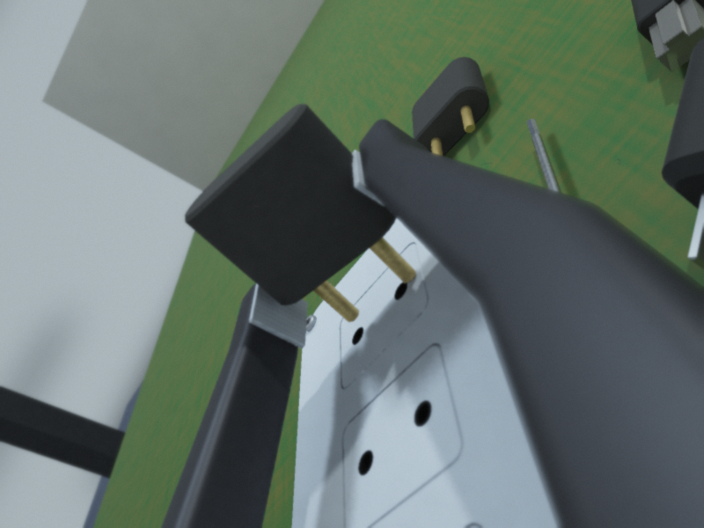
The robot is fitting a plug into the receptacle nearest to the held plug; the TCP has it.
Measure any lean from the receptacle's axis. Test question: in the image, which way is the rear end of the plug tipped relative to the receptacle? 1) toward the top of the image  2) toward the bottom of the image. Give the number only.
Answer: 1
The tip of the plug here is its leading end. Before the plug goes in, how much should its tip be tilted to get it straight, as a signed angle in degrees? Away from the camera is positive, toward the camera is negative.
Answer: -3°
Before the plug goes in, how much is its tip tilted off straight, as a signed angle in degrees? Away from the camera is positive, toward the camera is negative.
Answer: +3°
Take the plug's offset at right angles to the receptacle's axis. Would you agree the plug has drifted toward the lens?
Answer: Yes
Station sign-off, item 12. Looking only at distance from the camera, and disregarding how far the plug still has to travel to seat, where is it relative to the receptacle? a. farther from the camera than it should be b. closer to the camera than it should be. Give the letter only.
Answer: b
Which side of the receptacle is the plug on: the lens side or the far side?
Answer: the lens side
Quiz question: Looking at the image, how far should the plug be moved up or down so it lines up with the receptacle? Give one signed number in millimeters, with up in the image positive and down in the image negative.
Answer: -4 mm
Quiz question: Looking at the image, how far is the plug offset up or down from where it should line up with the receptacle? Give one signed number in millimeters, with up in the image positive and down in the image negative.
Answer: +4 mm
